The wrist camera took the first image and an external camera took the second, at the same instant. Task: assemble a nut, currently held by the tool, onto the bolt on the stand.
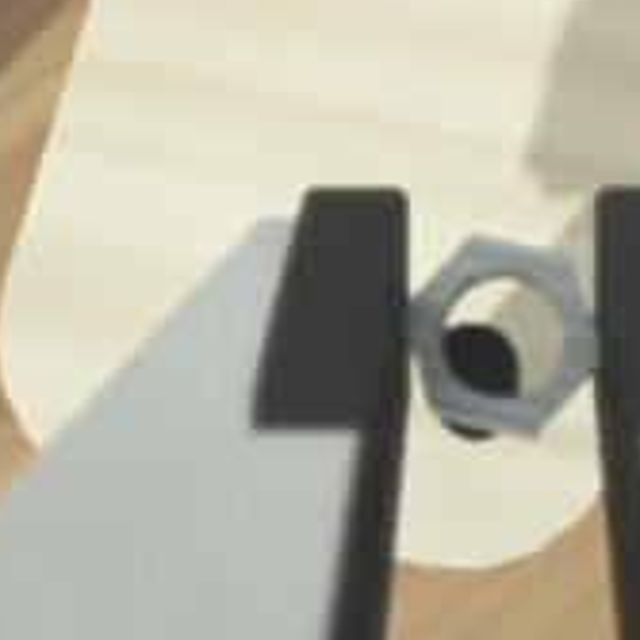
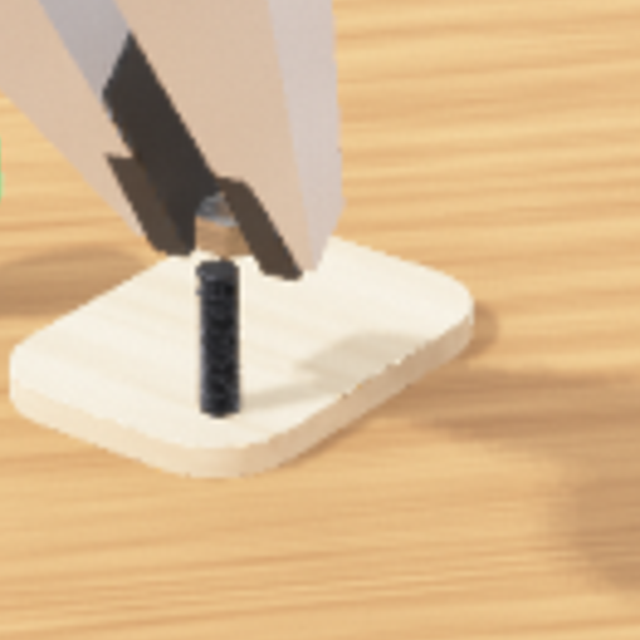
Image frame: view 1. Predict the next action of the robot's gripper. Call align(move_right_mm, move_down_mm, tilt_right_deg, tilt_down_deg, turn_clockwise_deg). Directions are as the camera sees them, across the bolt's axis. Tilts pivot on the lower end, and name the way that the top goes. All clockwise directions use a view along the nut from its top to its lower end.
align(-2.0, 1.4, 2, 0, 0)
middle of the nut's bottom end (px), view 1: [504, 341]
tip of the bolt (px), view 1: [470, 372]
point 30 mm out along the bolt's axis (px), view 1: [457, 313]
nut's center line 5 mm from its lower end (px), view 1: [501, 332]
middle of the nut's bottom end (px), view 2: [235, 243]
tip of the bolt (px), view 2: [217, 267]
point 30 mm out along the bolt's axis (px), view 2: [214, 60]
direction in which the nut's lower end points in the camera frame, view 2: [0.04, 0.92, 0.40]
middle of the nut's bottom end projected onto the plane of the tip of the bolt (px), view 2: [235, 265]
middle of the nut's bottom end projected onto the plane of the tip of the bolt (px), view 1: [504, 347]

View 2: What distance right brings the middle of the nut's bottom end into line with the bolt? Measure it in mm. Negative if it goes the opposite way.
-2.4
